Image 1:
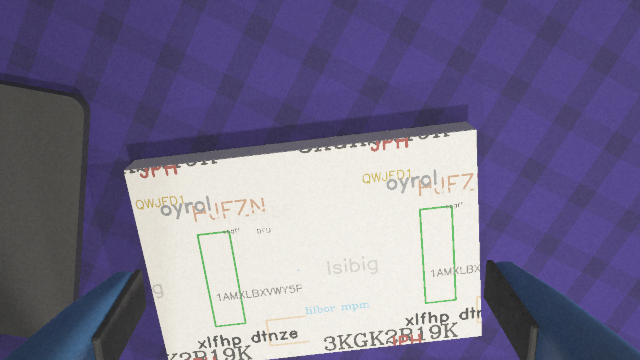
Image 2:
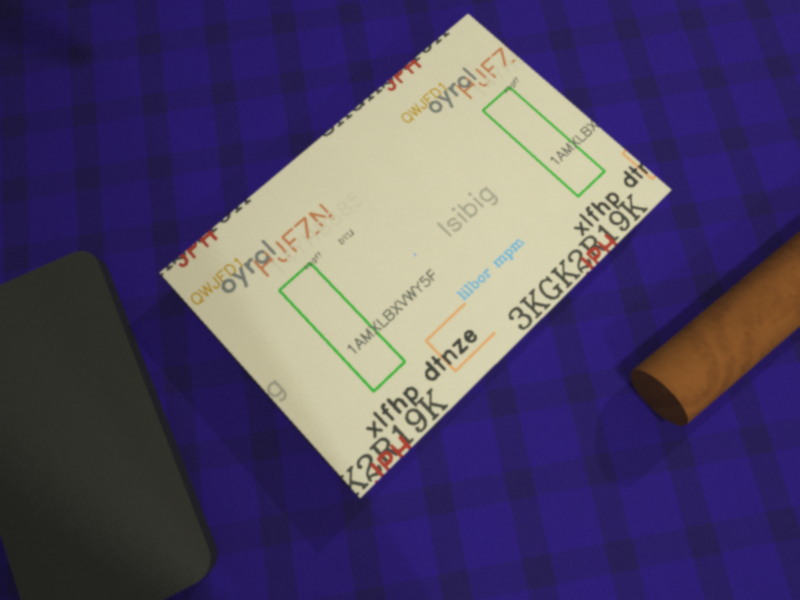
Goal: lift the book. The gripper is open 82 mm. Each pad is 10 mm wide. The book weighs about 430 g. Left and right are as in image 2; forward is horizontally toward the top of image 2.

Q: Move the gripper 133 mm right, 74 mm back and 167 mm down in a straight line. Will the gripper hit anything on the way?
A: No.
